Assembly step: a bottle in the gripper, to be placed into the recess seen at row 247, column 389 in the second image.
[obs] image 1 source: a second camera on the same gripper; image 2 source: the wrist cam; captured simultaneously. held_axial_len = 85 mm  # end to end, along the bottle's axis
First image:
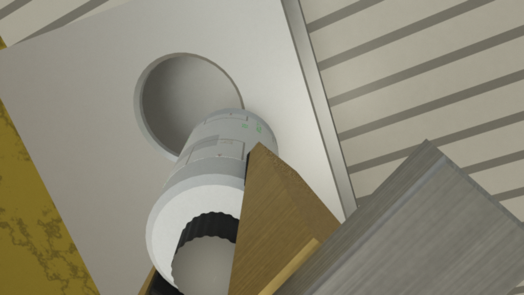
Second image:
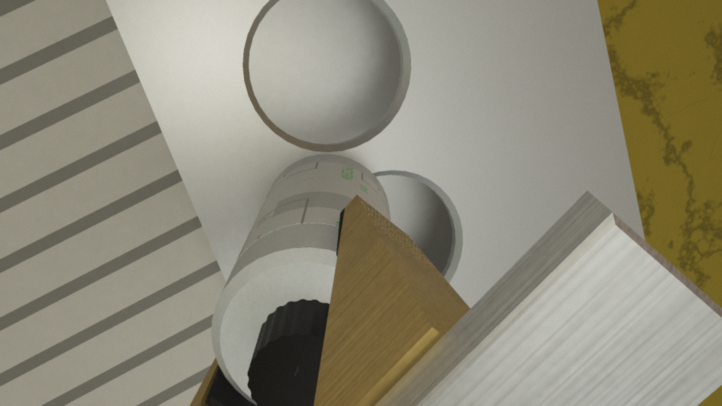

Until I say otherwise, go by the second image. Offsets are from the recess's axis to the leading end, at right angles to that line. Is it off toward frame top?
Yes
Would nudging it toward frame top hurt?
Yes
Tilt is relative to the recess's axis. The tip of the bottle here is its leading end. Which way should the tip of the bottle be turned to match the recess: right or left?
Left
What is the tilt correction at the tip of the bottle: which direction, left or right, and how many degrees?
Left, 13°
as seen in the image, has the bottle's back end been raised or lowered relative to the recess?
it's been lowered.
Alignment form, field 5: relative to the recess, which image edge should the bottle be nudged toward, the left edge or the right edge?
Right edge
